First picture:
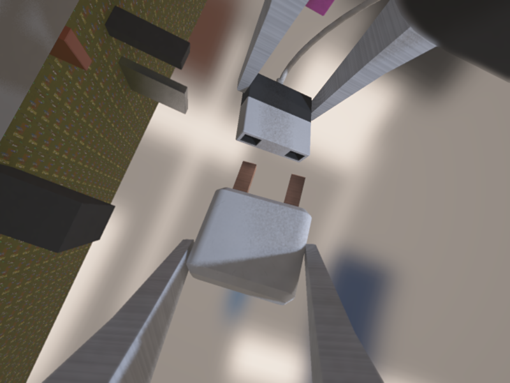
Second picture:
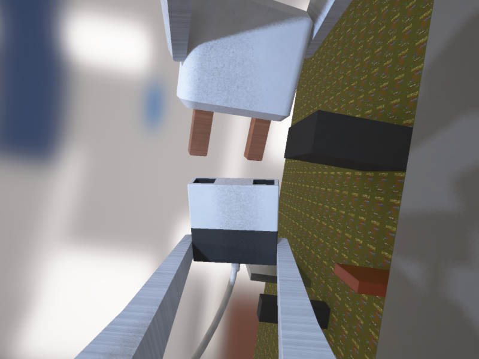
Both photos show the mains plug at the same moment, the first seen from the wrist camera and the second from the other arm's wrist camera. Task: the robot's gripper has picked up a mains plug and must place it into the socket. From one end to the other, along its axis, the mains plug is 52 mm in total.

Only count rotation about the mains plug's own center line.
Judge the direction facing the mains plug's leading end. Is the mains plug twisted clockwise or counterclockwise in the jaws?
Counterclockwise

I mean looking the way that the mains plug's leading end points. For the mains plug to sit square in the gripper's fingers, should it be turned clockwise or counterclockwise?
Counterclockwise

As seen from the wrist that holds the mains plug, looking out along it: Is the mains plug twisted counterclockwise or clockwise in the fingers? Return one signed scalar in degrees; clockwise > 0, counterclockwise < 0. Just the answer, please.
7
